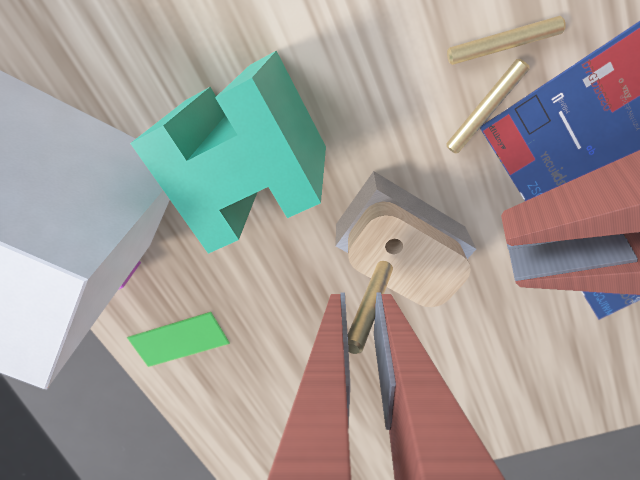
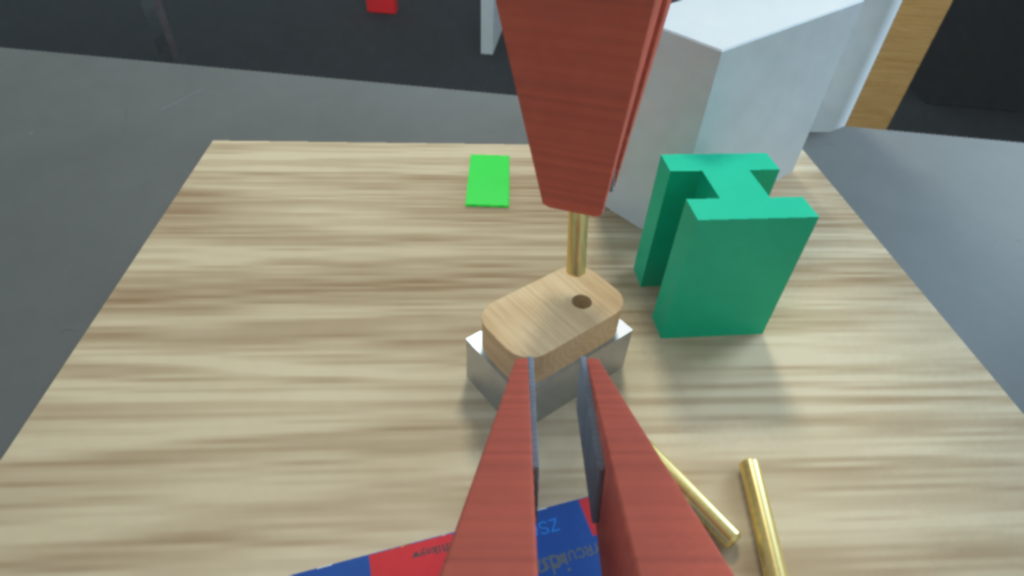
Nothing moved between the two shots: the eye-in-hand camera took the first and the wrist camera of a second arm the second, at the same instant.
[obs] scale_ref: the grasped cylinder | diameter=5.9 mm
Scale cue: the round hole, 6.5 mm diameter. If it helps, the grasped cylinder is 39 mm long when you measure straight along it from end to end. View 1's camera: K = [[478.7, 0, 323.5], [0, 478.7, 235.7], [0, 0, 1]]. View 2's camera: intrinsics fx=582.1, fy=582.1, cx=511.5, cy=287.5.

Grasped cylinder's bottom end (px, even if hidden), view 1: [385, 265]
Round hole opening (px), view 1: [394, 246]
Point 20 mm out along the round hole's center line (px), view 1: [400, 277]
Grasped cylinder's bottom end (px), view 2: [575, 274]
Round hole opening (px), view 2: [581, 301]
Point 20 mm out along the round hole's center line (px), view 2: [590, 251]
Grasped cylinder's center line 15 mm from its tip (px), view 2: [577, 228]
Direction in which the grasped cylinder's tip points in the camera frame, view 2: [0.00, 0.93, 0.38]
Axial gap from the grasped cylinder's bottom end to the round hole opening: 7 mm
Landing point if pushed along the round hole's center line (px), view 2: [573, 291]
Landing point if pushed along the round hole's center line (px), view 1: [383, 255]

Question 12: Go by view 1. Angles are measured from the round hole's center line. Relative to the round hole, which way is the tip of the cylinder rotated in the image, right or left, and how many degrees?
Right, 20 degrees

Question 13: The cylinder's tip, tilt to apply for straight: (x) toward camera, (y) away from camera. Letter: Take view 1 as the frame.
y

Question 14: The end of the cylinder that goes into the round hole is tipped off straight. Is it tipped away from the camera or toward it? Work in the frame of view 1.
toward

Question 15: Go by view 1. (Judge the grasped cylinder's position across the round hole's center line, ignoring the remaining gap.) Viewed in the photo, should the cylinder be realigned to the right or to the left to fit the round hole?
Right

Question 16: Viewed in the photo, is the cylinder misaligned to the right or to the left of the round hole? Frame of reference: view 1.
Left

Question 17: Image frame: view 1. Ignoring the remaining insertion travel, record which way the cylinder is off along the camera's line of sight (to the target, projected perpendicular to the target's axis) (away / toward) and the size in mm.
Away, 3 mm

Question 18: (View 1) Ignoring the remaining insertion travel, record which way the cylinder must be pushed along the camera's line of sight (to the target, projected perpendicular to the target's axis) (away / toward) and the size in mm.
Toward, 3 mm

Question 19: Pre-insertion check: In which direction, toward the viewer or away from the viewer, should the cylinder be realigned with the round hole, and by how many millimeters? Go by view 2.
Toward the viewer, 4 mm

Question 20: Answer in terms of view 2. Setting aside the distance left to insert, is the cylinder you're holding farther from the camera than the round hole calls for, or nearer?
Farther
